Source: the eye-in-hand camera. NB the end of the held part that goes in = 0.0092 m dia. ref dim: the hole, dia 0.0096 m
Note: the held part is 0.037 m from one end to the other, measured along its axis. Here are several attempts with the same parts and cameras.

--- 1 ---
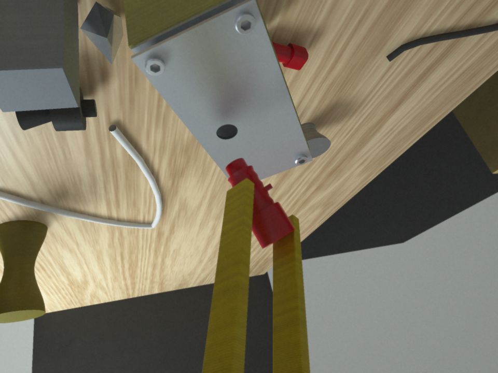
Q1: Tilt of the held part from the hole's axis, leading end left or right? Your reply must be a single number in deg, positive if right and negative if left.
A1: -18

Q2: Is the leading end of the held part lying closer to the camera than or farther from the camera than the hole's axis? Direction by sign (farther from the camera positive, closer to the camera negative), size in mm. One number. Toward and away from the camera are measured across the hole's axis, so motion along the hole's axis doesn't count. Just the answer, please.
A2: 3.8

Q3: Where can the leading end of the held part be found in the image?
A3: x=234, y=163

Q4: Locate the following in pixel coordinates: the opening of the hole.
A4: x=227, y=132

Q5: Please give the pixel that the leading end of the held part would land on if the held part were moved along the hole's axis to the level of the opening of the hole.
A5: x=228, y=137

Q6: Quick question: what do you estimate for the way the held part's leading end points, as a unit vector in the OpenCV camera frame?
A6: [-0.50, -0.84, 0.21]

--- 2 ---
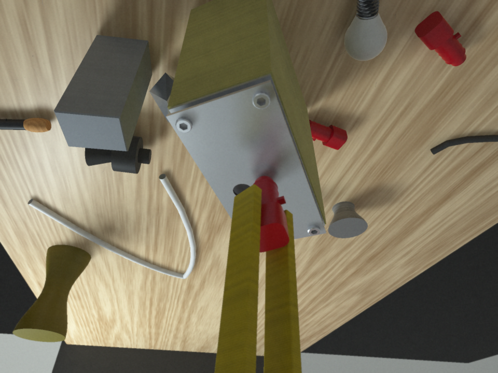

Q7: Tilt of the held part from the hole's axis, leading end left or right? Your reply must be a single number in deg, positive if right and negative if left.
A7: -2

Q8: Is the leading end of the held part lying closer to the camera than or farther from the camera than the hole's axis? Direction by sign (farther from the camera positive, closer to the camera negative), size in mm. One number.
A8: -6.6

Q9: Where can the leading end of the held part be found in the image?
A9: x=264, y=183

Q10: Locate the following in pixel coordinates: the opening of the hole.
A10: x=242, y=190

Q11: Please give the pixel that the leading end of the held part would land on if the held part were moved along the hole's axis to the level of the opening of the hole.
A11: x=264, y=182

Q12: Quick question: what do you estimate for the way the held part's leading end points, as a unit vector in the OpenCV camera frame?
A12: [0.00, -0.57, 0.82]

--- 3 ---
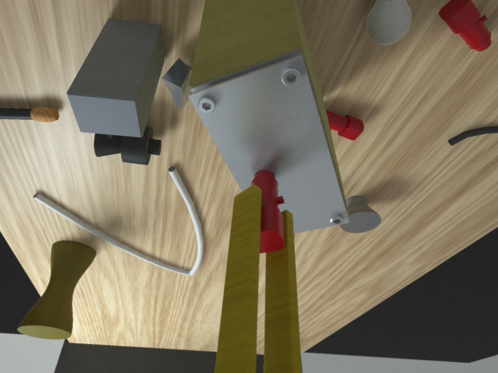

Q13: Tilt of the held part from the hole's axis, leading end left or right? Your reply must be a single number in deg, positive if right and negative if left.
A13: 0

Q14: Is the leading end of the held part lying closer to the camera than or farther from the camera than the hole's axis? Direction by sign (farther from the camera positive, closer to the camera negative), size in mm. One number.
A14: 0.0

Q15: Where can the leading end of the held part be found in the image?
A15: x=264, y=177

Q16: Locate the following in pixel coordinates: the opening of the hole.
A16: x=264, y=177

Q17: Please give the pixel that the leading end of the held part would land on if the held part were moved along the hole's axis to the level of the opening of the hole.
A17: x=264, y=177

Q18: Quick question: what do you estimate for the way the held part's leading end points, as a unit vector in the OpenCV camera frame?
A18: [0.05, -0.70, 0.72]

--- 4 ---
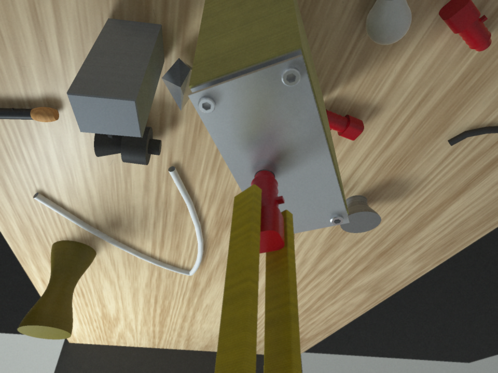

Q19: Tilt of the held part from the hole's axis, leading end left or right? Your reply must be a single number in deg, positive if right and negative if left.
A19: 0

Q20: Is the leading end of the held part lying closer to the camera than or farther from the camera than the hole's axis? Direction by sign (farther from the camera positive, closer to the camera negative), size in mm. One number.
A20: 0.0

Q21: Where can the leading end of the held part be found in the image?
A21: x=264, y=177

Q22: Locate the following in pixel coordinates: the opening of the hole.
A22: x=264, y=177

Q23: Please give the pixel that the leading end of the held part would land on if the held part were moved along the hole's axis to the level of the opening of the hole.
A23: x=264, y=177

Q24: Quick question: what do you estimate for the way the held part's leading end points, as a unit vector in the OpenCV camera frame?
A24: [0.05, -0.70, 0.72]

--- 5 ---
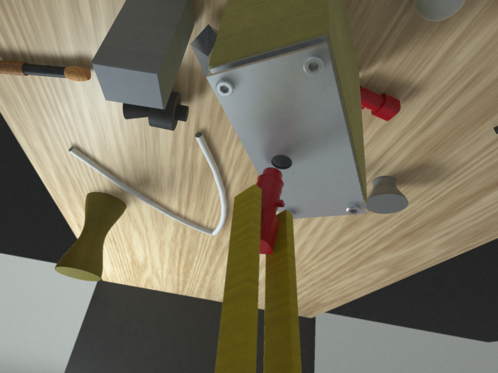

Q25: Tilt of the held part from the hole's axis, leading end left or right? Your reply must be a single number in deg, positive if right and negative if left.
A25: 4

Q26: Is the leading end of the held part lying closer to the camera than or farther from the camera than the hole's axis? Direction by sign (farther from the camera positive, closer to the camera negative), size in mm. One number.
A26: 3.3

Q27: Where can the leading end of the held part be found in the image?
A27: x=272, y=173

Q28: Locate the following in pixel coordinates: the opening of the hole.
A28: x=281, y=162

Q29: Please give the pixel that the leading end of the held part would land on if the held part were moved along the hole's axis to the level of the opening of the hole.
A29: x=274, y=166

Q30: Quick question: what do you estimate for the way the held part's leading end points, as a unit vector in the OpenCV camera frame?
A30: [0.25, -0.80, 0.55]

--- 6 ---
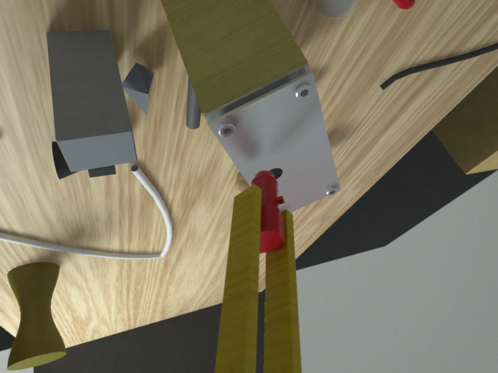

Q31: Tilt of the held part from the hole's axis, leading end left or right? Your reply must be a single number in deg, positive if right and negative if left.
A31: 16

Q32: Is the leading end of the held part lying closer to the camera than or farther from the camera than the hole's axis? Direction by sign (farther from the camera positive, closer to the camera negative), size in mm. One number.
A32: -12.0

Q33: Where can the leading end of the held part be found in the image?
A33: x=264, y=177

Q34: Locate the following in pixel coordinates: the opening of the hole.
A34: x=273, y=174

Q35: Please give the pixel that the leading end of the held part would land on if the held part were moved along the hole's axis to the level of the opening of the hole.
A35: x=259, y=164

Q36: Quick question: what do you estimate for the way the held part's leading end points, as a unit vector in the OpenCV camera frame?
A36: [0.05, -0.70, 0.72]

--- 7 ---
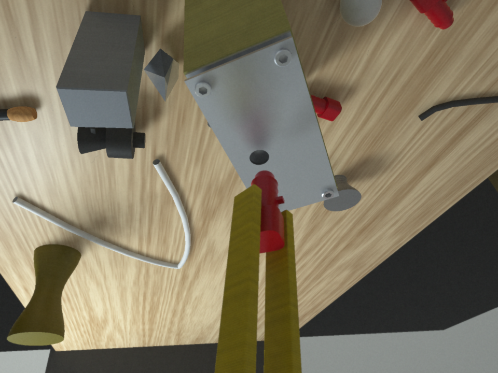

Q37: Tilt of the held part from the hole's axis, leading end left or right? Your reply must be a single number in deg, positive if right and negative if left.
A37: 6

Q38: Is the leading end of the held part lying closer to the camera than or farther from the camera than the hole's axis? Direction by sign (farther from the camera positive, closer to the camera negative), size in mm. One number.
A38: 1.8

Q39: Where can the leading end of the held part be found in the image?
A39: x=264, y=177

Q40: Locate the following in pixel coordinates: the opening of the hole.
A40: x=259, y=157

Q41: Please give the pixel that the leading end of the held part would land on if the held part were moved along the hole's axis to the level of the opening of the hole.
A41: x=262, y=159

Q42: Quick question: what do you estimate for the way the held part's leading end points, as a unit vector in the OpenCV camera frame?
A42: [0.05, -0.70, 0.72]

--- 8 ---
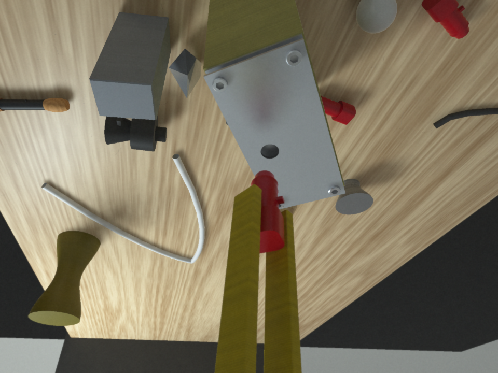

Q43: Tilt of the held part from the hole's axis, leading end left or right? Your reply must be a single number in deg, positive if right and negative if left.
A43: 2

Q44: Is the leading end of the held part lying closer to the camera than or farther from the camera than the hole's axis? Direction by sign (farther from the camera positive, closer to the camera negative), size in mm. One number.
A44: -3.3

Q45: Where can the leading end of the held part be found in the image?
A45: x=264, y=177

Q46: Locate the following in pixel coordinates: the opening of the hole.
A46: x=269, y=151

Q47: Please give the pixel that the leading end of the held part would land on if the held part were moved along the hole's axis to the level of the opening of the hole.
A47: x=264, y=146

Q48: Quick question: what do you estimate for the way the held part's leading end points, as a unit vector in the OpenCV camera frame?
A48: [0.05, -0.70, 0.72]
